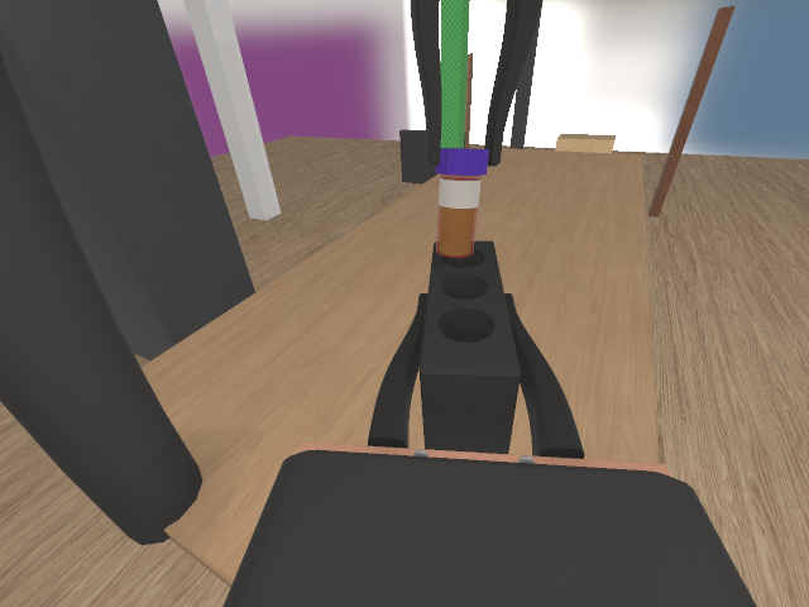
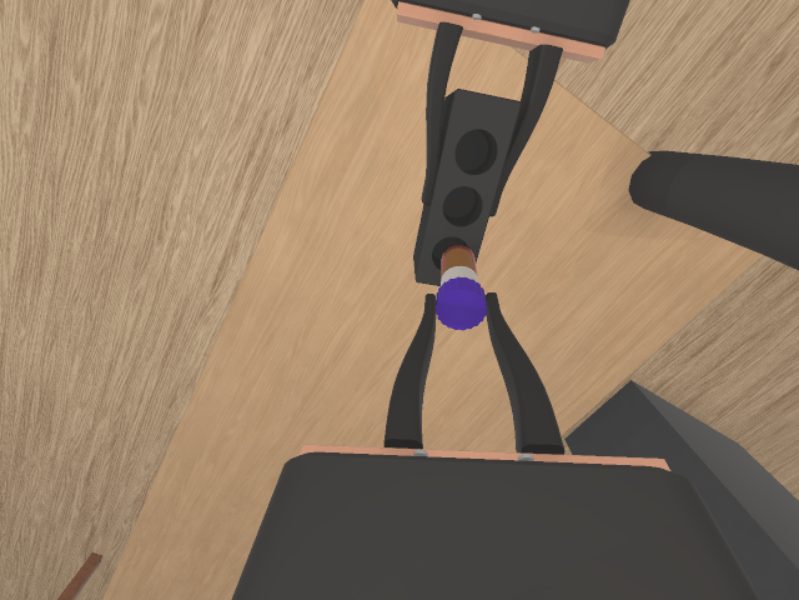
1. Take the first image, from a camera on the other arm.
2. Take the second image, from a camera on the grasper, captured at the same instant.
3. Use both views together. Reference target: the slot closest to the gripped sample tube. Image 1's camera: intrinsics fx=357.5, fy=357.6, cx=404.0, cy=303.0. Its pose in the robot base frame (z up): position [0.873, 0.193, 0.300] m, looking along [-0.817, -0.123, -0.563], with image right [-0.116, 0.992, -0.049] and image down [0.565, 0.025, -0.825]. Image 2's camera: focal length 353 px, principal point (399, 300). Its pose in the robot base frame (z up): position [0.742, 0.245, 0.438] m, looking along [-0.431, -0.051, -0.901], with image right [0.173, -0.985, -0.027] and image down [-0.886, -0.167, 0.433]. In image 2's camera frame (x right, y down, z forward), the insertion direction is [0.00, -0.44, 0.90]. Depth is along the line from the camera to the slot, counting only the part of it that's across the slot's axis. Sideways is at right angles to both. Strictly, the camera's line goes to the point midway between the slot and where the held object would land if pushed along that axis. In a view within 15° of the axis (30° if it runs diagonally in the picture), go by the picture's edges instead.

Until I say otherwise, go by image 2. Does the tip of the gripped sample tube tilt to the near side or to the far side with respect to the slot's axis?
Near side
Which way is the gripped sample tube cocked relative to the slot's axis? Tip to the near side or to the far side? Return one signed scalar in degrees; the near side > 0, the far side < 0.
+5.9
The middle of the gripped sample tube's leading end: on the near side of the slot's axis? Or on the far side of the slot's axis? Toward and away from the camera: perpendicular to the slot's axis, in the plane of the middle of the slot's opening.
Far side
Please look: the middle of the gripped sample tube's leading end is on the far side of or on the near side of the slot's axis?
Far side
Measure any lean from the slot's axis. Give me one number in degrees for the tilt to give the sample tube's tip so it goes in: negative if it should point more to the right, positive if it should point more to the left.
+9.1°
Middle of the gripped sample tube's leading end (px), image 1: (454, 253)
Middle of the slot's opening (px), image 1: (463, 257)
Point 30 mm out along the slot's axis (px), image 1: (464, 211)
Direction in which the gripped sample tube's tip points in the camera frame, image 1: [-0.02, 0.91, 0.42]
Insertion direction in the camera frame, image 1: [0.07, 0.82, 0.56]
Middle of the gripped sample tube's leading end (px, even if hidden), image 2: (458, 259)
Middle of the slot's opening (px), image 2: (450, 255)
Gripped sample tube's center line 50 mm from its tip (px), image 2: (460, 299)
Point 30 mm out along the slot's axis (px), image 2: (456, 270)
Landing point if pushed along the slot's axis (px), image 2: (457, 258)
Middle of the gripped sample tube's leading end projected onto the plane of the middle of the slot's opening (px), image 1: (454, 256)
